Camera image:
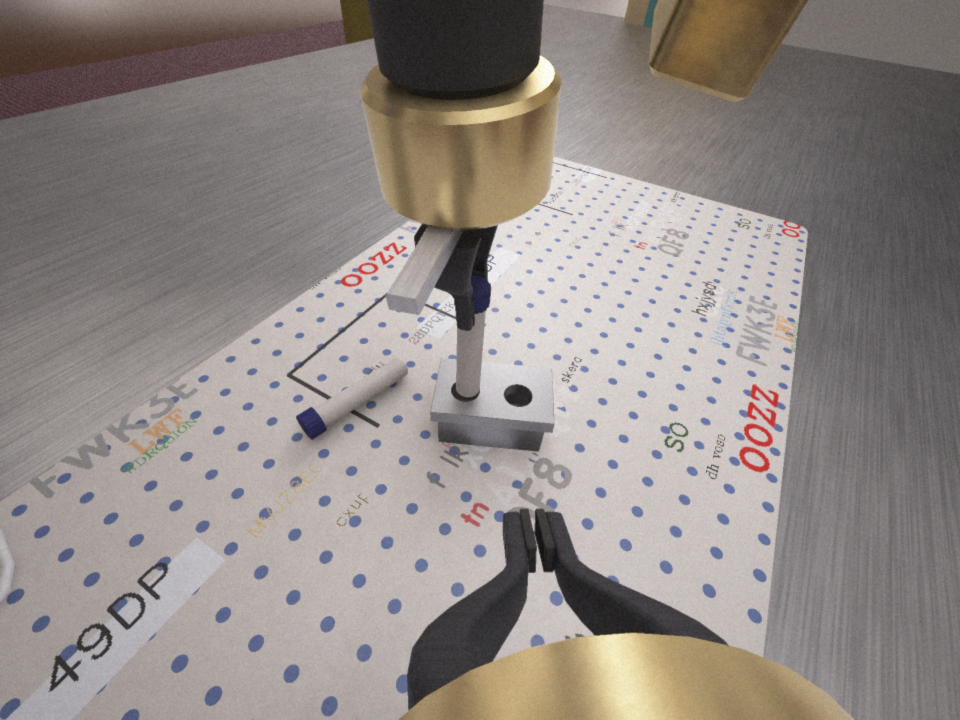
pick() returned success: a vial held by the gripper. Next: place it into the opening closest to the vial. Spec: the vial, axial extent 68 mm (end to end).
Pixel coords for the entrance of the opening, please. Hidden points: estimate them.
x=465, y=390
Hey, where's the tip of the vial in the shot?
x=467, y=388
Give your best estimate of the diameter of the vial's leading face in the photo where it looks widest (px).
21 px
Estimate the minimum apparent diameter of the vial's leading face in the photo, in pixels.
16 px
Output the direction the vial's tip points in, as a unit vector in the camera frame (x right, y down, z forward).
[-0.05, 0.69, 0.72]
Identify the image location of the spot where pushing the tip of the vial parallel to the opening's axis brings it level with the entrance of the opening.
x=467, y=390
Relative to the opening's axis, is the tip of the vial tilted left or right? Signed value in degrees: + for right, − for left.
+0.2
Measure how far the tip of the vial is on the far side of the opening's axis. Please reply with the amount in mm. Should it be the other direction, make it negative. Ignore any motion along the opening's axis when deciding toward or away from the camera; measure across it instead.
-0.1
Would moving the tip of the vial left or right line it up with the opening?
left
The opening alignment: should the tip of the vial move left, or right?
left
